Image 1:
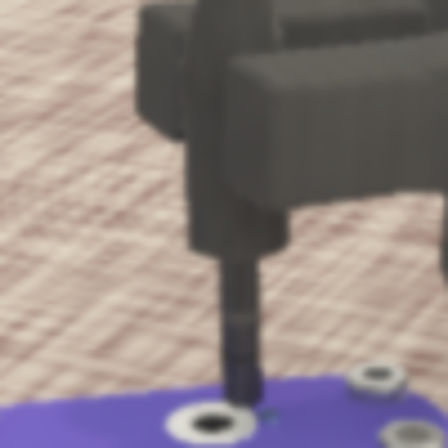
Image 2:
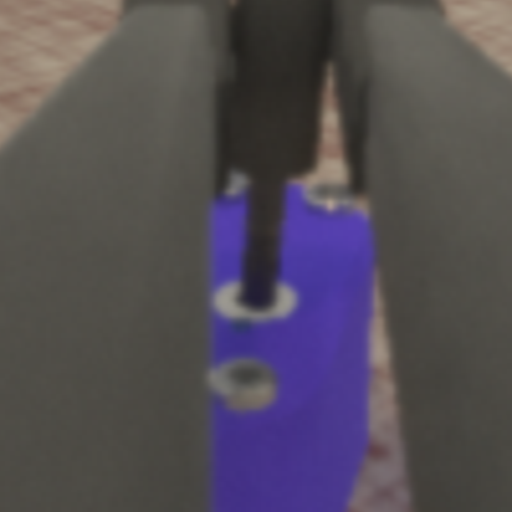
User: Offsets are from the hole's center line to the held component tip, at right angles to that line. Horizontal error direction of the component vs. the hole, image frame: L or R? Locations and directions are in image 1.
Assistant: R

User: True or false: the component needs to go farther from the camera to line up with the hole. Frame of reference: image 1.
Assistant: False

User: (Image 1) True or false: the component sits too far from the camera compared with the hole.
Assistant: True

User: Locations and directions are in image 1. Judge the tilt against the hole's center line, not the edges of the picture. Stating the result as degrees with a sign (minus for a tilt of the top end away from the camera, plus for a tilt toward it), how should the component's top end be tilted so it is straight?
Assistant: +4°
